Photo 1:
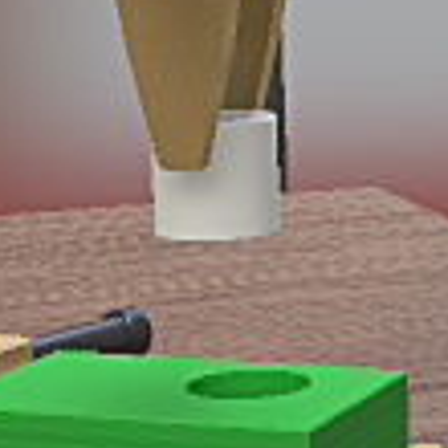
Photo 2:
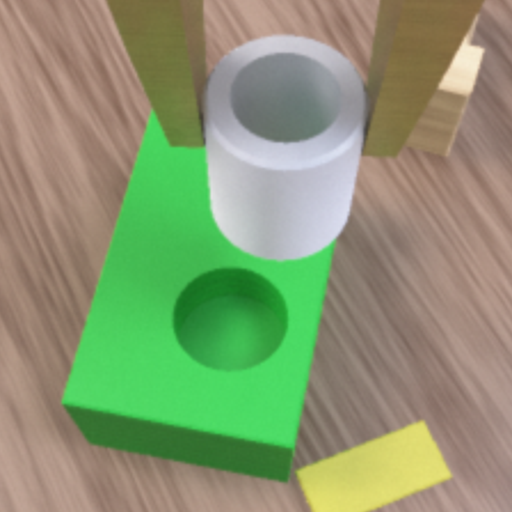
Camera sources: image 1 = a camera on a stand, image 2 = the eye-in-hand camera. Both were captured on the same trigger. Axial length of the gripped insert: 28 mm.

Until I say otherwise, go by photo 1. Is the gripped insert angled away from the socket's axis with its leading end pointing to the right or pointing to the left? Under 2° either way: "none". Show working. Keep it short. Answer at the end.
Leading end at (218, 230)
20 mm back along its center line: (214, 148)
If it were straight, that would be at (214, 148)
The difference has a component of 0.0 px to the left
At about 4.14 px/mm, that's 0.0 / 4.14 = 0.0 mm
Its rear end leans asin(0.0 / 20) = 0° that way
So: none

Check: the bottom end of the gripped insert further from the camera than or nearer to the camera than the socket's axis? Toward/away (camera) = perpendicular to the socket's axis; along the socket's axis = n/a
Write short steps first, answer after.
Photo 1: leading end at (218, 230), socket at (248, 384)
Photo 2: leading end at (280, 199), socket at (230, 318)
Let g be the gap along the axis, d the offset away from photo 1's camera, and s the offset to the right in photo 1
s ≈ -5.9 mm
In photo 1 it looks 37.5 mm out along the axis: 0.97 g + 0.22 d = 37.5
In photo 2 it looks 12.7 mm across the axis (right is positive): 0.98 d + 0.18 s = 12.7
Solving: g = 35.5 mm, d = 14.0 mm
So: further

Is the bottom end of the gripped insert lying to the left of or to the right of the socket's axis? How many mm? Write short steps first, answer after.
Leading end at (218, 230), socket at (248, 384)
Gap along the axis ≈ 35.3 mm
Pushed straight in, it lands at (223, 372)
Its miss has a component of 24.3 px to the left
Scale that way ≈ 4.14 px/mm
Offset = 24.3 / 4.14 = 5.9 mm
So: left, 5.9 mm

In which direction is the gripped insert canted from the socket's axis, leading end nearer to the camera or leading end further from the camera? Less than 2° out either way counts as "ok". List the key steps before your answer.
If it were straight, the gripped insert would be seen about 81° from end-on
It's seen about 81° from end-on
Its rear end leans 81 - 81 = 0°
So: ok
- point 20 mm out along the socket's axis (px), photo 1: (245, 301)
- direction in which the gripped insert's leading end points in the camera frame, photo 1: [0.03, 0.99, 0.10]
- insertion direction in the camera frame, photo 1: [0.03, 0.99, 0.10]
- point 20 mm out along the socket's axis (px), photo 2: (227, 275)
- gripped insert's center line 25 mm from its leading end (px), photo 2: (285, 109)
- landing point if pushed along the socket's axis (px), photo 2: (276, 287)

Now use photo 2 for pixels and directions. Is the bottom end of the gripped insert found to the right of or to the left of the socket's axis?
right

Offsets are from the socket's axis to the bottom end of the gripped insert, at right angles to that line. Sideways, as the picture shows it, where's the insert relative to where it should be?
Too far right
